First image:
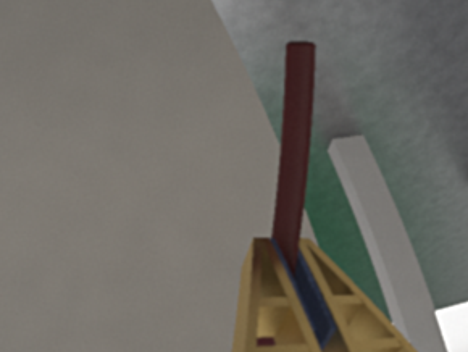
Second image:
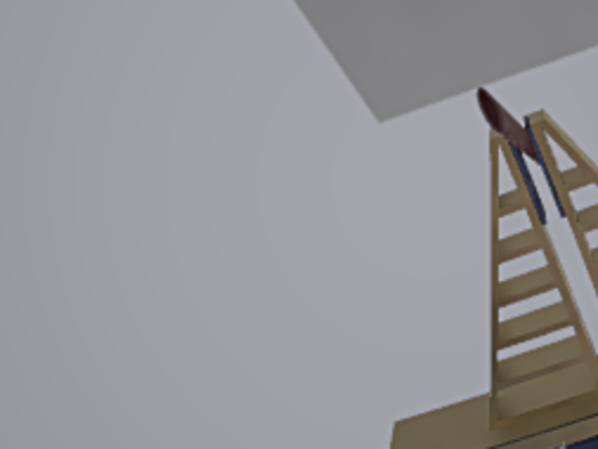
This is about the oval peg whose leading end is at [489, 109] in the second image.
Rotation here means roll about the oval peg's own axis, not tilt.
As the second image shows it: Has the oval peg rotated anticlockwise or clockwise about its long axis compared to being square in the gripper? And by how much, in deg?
7° anticlockwise
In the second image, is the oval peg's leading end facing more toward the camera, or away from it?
toward
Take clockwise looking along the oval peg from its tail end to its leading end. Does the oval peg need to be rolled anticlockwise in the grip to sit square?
yes
